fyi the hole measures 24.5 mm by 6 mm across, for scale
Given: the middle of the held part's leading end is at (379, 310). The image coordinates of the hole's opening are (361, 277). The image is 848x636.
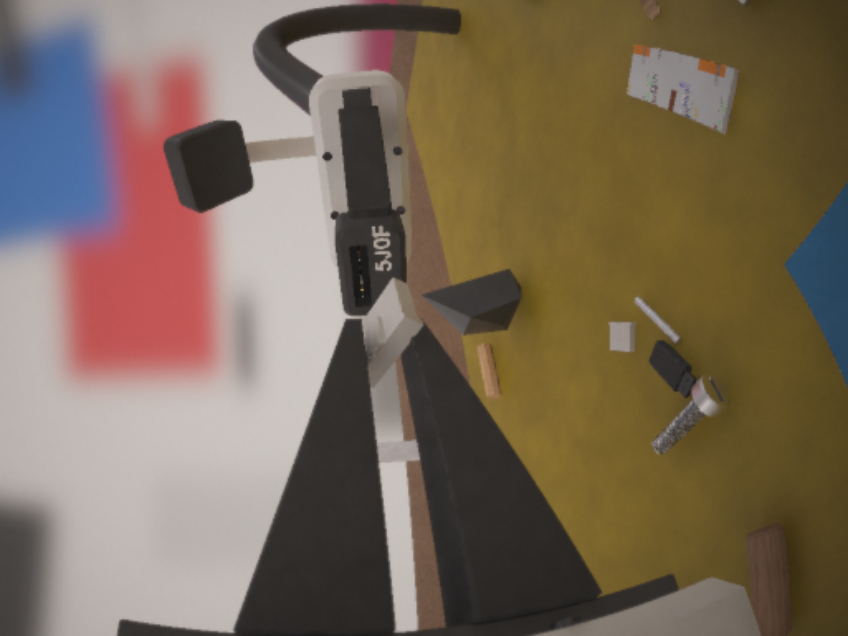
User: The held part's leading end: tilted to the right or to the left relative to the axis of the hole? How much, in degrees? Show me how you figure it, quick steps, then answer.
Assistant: Leading end at (379, 310)
20 mm back along its center line: (387, 353)
If it were straight, that would be at (383, 354)
The difference has a component of 3.8 px to the right
At about 3.72 px/mm, that's 3.8 / 3.72 = 1.0 mm
Its tail end leans asin(1.0 / 20) = 3° that way, so its leading end points to the left
Final answer: 3 degrees left
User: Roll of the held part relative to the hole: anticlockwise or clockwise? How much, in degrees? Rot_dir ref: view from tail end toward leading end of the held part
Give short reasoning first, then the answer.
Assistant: Across its leading end, its midline runs from (372, 307) to (387, 313)
Matched to the hole, that would run from (370, 311) to (388, 309)
So it's rolled about 34° clockwise
Final answer: 34 degrees clockwise
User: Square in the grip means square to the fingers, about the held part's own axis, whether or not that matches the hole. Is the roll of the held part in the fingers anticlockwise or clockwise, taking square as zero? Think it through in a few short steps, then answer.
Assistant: Across its leading end, its midline runs from (372, 307) to (387, 313)
Square in the fingers, that would run from (370, 310) to (388, 310)
So it's rolled about 26° clockwise
Final answer: Clockwise
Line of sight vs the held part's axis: 36 degrees
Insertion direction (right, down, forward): [0.03, -0.66, 0.75]
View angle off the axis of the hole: 32 degrees
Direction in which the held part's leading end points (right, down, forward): [-0.02, -0.66, 0.75]
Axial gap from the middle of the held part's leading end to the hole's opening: 19.2 mm
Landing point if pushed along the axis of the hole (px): (376, 277)
